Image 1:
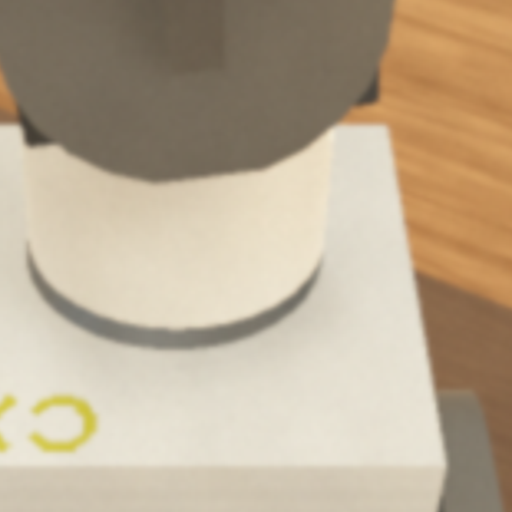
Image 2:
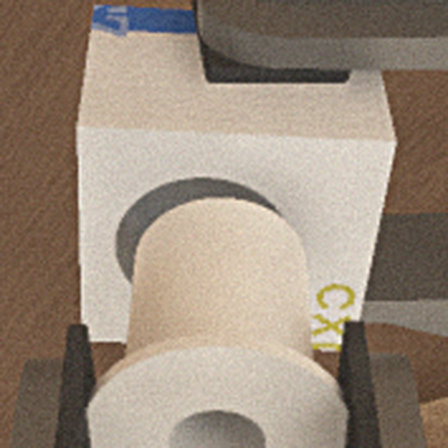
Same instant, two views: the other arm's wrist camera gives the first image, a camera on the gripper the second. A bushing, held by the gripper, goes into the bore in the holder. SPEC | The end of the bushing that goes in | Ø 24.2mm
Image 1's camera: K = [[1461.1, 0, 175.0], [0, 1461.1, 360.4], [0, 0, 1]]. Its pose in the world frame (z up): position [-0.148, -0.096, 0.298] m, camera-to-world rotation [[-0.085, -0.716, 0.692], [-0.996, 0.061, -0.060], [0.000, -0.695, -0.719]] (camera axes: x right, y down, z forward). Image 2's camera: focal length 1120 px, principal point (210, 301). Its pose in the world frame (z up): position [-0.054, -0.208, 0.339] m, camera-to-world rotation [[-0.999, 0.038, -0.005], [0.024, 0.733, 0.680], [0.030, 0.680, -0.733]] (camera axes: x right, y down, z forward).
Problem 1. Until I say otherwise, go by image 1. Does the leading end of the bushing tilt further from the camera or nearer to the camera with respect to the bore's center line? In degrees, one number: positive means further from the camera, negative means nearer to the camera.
-1
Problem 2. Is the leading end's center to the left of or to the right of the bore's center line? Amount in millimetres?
0 mm
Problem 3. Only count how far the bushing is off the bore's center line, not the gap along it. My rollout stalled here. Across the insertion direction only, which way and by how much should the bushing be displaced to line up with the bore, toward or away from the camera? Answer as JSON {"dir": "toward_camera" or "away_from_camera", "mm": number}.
{"dir": "away_from_camera", "mm": 3}
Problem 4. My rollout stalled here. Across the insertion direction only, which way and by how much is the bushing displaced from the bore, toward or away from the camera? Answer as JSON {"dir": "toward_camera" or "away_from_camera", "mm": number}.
{"dir": "toward_camera", "mm": 3}
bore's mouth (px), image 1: (174, 246)
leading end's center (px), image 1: (176, 229)
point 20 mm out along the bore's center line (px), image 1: (174, 44)
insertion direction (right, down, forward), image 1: [0.00, 0.71, 0.70]
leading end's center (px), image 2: (220, 266)
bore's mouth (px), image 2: (202, 248)
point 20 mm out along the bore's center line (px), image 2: (202, 346)
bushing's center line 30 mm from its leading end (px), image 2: (217, 426)
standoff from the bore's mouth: 4 mm
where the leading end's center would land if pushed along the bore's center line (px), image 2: (220, 248)
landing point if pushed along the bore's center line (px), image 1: (176, 266)
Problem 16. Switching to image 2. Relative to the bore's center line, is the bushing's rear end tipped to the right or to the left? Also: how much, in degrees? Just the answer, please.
left, 1°
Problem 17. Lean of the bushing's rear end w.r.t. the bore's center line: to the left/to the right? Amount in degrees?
left, 1°
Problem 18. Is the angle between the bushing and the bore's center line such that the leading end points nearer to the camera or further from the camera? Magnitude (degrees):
0°
